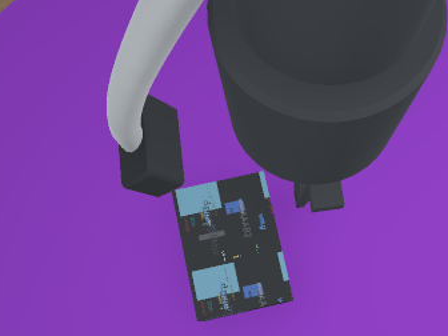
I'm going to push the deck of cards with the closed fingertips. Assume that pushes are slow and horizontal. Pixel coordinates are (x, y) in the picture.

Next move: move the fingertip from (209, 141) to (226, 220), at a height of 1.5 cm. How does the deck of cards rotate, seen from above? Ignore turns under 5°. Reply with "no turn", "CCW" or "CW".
no turn
